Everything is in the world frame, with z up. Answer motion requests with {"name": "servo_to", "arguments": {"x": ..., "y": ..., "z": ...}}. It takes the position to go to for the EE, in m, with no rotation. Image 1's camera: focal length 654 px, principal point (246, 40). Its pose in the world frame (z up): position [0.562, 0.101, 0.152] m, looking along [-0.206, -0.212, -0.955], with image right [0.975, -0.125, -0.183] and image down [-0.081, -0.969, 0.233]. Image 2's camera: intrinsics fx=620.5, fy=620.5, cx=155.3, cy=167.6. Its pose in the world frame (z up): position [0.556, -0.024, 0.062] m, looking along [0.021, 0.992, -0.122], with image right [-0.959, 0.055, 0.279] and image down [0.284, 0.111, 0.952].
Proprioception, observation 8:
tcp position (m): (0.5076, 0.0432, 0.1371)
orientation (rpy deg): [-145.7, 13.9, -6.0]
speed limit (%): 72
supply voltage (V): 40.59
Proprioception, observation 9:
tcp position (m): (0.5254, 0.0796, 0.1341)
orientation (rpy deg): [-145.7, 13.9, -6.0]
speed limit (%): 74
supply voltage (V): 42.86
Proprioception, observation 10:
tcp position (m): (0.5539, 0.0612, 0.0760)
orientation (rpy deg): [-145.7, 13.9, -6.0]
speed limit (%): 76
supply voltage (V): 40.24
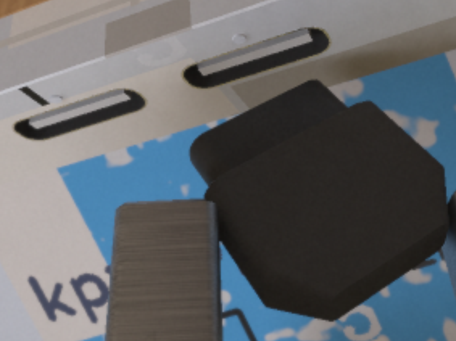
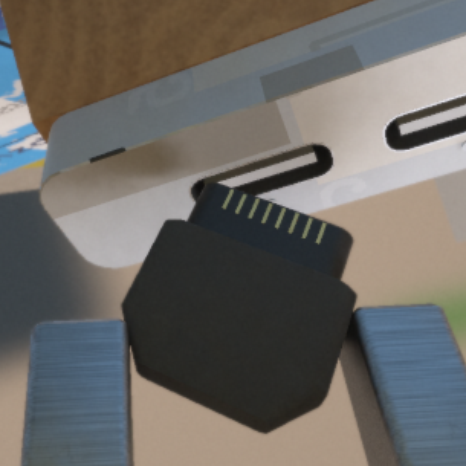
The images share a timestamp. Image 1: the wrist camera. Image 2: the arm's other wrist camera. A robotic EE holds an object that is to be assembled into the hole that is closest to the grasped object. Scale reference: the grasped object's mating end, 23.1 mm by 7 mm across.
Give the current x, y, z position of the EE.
(0.5539, 0.0612, 0.0760)
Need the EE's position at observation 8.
(0.5076, 0.0432, 0.1371)
